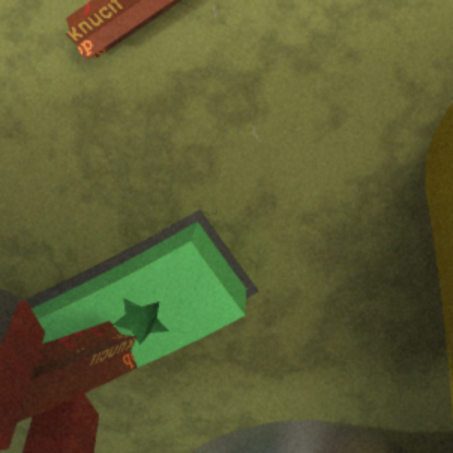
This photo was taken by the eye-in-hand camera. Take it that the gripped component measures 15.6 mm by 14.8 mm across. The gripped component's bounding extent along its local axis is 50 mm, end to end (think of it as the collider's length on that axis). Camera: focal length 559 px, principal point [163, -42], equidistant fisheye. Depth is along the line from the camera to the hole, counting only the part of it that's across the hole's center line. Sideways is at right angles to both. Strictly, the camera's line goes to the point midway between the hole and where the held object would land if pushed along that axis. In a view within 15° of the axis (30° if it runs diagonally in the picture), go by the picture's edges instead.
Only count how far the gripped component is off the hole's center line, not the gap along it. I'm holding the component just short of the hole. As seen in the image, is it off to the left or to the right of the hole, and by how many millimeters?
To the left, 3 mm

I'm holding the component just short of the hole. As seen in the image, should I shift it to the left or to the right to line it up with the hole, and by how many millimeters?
To the right, 3 mm

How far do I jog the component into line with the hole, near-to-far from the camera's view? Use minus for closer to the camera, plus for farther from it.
-4 mm

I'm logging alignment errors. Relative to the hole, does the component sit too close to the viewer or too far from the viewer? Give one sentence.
It sits too far from the viewer.

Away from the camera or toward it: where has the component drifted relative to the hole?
Away from it

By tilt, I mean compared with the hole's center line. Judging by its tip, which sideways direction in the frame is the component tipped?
Right

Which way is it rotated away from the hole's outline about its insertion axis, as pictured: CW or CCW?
CW
